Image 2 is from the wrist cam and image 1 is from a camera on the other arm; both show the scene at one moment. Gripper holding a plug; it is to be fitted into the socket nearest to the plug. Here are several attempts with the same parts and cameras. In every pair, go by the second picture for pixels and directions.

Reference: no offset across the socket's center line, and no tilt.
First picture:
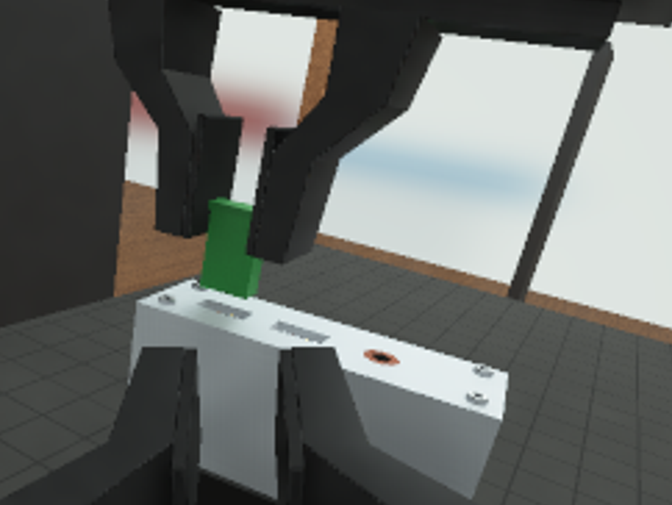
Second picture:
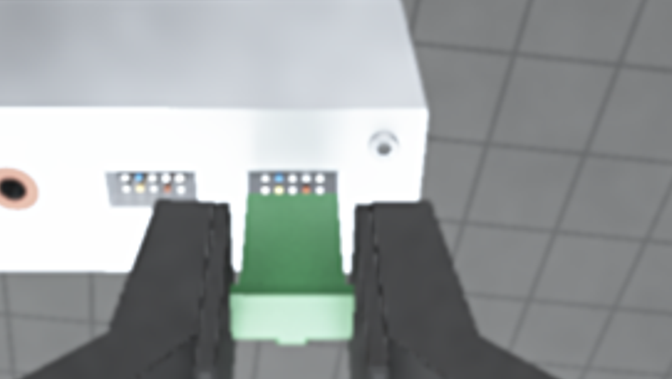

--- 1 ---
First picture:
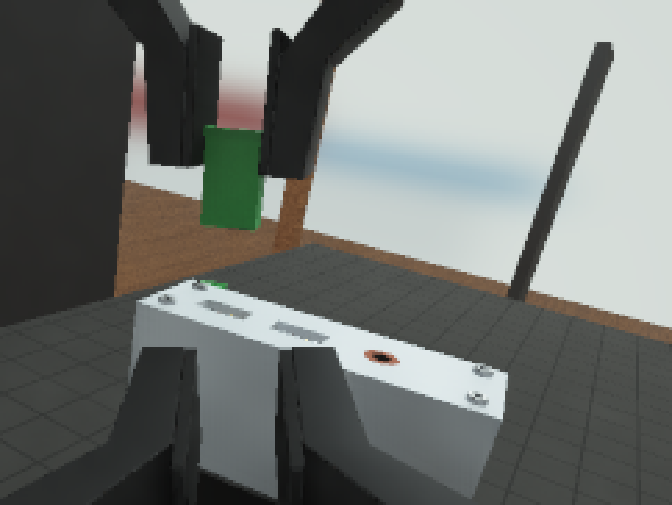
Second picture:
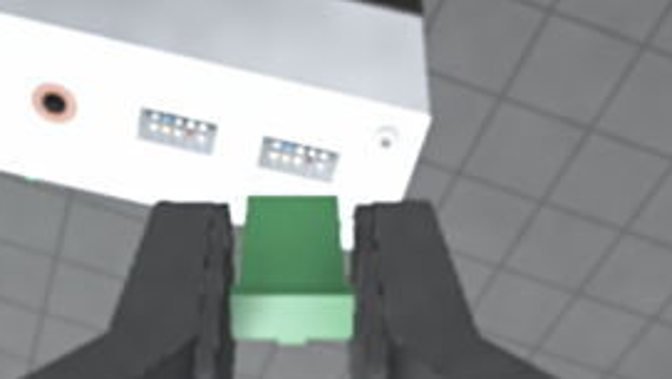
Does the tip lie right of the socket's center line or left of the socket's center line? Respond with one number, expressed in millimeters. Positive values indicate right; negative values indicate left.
0
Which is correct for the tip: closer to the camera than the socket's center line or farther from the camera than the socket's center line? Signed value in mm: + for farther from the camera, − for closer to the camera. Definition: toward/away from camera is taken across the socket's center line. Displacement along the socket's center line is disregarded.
-6
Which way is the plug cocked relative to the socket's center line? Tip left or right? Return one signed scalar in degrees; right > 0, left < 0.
-5
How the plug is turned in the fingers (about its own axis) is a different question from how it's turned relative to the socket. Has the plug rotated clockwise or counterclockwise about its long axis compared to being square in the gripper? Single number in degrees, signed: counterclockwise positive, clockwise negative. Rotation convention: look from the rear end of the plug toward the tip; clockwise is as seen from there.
0
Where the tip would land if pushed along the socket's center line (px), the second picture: (304, 131)
